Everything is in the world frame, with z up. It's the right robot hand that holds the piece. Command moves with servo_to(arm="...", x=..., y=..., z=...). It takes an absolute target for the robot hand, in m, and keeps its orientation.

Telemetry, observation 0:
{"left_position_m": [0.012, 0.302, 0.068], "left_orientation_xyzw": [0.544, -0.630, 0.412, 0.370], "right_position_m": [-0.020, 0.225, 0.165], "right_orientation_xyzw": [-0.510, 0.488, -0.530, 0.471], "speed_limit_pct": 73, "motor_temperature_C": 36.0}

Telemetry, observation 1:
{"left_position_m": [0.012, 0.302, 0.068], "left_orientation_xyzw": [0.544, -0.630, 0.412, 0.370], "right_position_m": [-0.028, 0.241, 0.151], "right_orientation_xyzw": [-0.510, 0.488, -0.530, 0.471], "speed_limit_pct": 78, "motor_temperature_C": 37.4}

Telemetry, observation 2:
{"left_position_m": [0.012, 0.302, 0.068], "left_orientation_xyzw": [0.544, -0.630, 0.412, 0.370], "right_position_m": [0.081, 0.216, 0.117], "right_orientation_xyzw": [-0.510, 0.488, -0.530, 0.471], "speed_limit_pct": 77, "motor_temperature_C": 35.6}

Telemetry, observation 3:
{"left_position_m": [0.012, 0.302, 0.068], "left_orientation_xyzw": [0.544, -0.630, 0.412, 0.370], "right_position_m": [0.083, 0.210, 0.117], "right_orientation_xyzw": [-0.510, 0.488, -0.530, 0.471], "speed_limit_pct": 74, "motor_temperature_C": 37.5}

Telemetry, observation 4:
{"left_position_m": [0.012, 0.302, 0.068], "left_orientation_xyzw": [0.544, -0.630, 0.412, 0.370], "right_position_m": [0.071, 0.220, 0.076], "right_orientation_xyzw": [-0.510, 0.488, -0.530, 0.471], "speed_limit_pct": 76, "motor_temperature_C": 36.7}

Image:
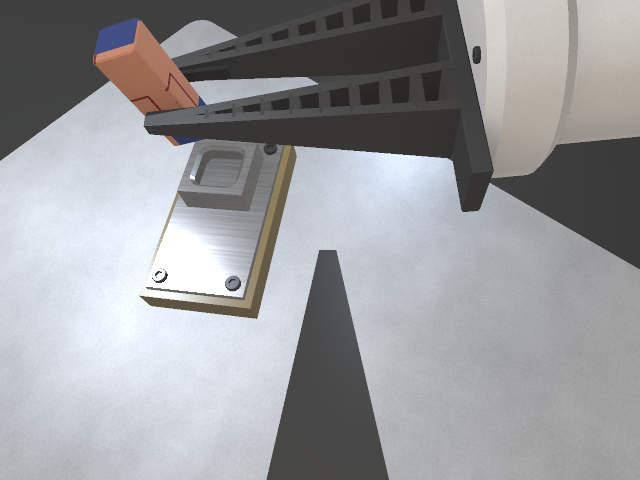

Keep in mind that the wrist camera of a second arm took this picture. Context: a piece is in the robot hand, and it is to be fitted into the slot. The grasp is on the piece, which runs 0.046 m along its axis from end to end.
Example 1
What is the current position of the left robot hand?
[0.012, 0.302, 0.068]

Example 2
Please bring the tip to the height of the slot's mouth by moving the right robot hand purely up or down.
servo_to(arm="right", x=0.071, y=0.220, z=0.046)
